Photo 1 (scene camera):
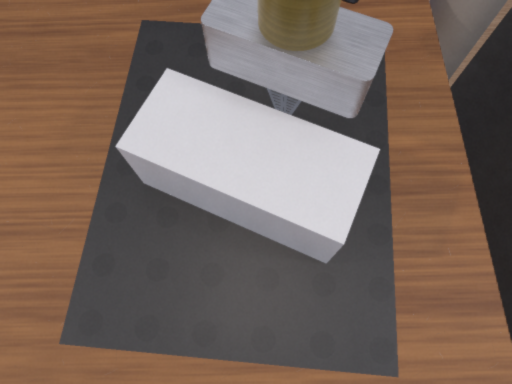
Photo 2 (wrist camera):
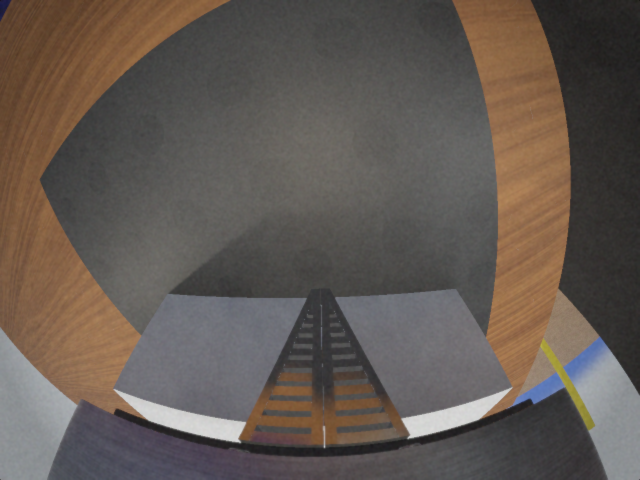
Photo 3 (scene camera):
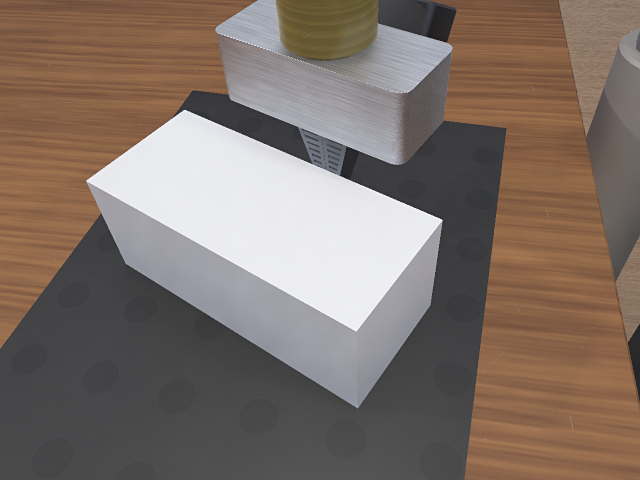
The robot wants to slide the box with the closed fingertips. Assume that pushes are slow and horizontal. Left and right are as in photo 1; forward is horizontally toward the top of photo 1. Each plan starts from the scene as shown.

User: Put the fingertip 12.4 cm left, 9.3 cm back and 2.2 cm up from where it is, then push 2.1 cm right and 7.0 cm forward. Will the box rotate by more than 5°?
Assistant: Yes.

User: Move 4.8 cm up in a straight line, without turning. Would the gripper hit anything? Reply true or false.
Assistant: false

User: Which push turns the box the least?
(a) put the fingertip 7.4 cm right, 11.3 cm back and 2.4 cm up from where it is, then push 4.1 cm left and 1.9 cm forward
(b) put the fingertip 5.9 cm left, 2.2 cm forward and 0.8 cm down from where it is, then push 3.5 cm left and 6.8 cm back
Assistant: (a)

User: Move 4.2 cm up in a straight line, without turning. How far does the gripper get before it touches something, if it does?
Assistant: All the way
